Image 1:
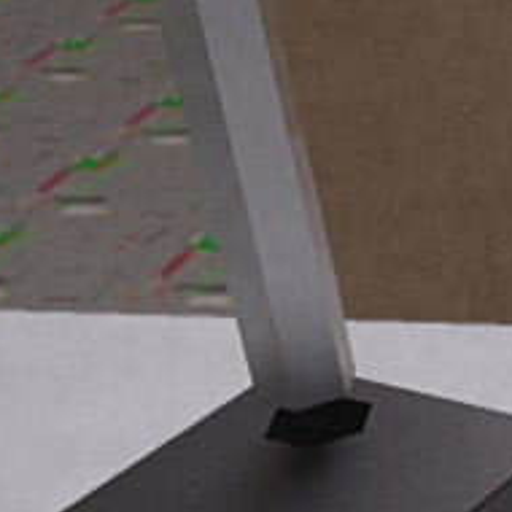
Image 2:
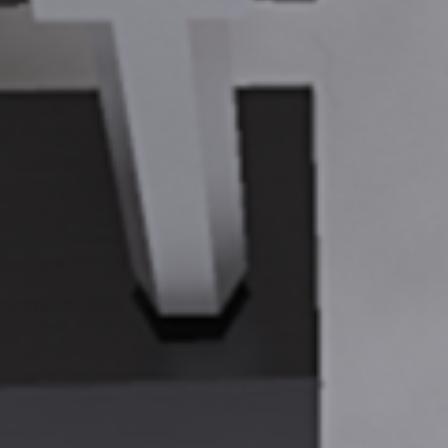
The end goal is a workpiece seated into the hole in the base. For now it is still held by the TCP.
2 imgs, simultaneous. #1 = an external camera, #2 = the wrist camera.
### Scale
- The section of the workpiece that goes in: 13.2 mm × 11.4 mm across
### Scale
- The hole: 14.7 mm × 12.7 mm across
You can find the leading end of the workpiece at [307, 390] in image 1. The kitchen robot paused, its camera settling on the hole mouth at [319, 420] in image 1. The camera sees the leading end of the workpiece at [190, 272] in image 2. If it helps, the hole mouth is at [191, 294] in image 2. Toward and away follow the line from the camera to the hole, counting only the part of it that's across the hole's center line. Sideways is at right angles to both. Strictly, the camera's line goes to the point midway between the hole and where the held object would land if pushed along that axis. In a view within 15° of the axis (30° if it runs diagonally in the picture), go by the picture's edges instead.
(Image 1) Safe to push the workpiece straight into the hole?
Yes. It's lined up and straight, so push it straight in.
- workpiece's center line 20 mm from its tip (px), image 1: [274, 249]
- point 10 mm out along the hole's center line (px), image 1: [302, 353]
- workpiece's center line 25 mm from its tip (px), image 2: [176, 163]
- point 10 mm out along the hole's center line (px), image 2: [186, 255]
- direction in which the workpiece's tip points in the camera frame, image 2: [-0.01, 0.45, 0.89]
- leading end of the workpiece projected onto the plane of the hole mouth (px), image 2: [192, 291]
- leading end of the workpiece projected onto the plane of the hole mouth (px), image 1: [315, 422]
